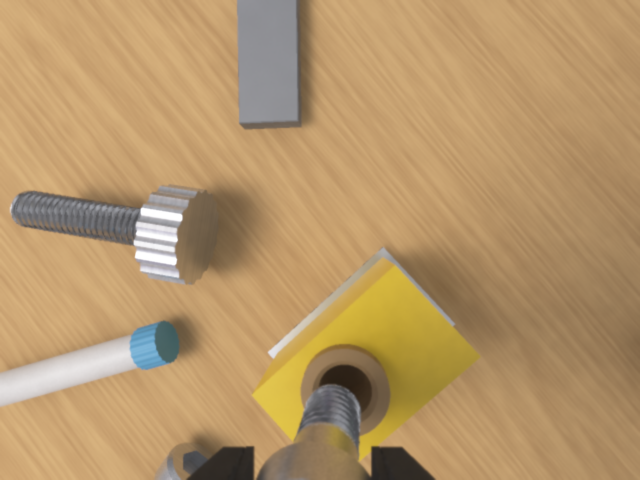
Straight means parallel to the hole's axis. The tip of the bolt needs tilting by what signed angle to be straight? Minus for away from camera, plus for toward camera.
-3.2°

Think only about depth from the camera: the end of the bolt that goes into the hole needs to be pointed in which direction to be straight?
Away from the camera

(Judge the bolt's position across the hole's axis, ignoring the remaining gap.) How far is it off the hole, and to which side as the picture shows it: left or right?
4 mm to the left

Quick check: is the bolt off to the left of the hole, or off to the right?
It's off to the left.

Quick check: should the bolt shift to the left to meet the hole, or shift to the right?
It should shift to the right.

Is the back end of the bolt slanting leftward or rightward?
It slants leftward.

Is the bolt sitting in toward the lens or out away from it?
out

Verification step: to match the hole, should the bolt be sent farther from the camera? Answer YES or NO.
NO
